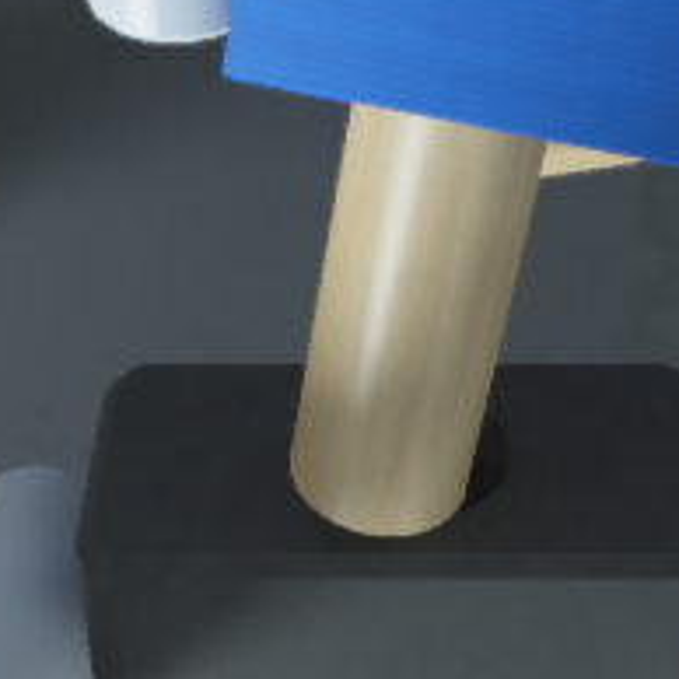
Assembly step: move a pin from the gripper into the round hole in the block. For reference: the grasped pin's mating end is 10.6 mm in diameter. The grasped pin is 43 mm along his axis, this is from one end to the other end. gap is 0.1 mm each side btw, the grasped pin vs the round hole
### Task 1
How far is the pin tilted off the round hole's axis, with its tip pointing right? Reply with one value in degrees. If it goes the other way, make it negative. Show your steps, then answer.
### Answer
Tip at (374, 488)
30 mm back along its center line: (463, 58)
If it were straight, that would be at (369, 67)
The difference has a component of 94.6 px right
At about 19.44 px/mm, that's 94.6 / 19.44 = 4.9 mm
Its tail end leans asin(4.9 / 30) = 9° that way, so its tip points left
Answer: -9
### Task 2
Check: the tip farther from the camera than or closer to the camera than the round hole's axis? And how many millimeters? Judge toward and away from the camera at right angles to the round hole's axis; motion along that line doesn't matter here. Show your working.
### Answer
Tip at (374, 488), round hole at (424, 452)
Gap along the axis ≈ 0.8 mm
Pushed straight in, it lands at (374, 498)
Its miss has a component of 46.0 px closer to the camera
Scale that way ≈ 12.04 px/mm
Offset = 46.0 / 12.04 = 3.8 mm
Answer: 3.8 mm closer
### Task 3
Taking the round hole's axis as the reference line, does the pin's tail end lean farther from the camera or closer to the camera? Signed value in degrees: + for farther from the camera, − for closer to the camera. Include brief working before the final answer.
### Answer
If it were straight, the pin would be seen about 44° from end-on
It's seen about 48° from end-on
Its tail end leans 48 - 44 = 4° farther from the camera, so its tip points closer to the camera
Answer: 4
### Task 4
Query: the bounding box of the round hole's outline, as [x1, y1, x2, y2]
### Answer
[337, 392, 510, 517]
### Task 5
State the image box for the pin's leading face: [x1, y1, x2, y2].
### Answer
[311, 444, 437, 535]
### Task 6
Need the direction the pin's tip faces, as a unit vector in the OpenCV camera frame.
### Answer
[-0.16, 0.86, 0.48]
